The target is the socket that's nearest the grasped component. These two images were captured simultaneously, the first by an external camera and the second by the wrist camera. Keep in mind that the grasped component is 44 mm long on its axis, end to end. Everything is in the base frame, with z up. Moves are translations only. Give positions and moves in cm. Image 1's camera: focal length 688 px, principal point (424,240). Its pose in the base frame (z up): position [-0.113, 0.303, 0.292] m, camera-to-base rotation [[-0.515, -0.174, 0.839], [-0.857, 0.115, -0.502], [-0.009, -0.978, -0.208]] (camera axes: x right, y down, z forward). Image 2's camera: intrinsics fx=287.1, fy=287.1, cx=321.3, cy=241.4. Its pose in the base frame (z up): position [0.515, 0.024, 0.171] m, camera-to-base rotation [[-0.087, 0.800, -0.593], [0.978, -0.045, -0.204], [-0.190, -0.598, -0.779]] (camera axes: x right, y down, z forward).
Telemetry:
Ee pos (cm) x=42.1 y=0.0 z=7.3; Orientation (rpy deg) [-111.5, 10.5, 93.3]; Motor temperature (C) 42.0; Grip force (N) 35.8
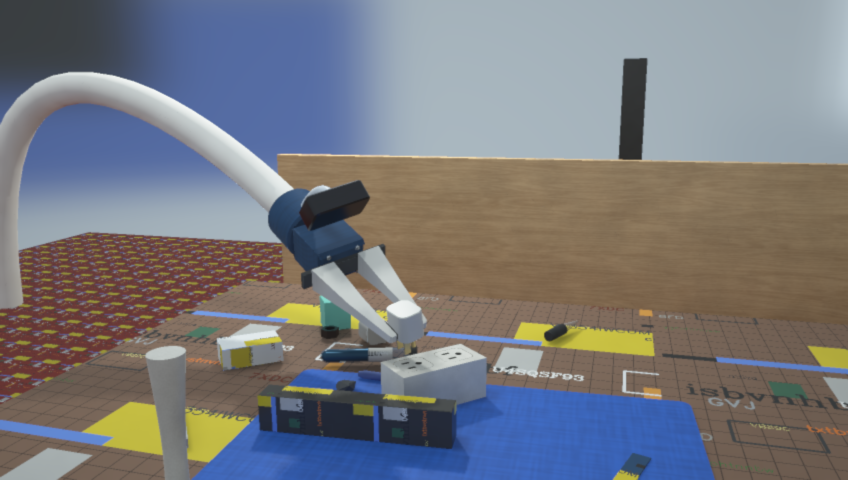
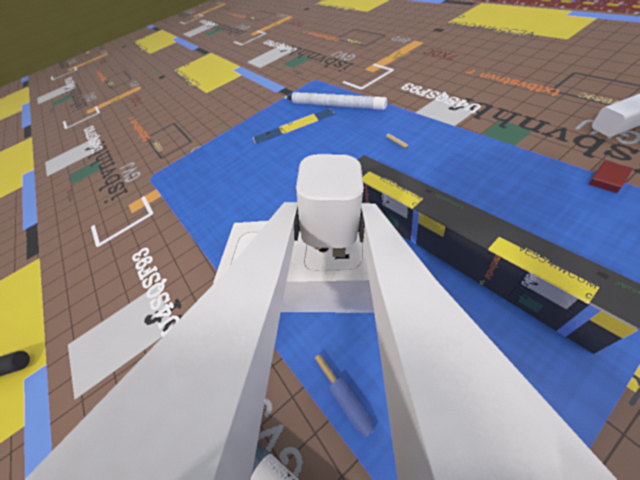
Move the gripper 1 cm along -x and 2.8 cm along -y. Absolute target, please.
x=41.1 y=-2.8 z=7.3
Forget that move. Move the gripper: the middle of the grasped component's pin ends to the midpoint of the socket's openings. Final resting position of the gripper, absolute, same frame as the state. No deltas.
x=41.2 y=0.0 z=6.0
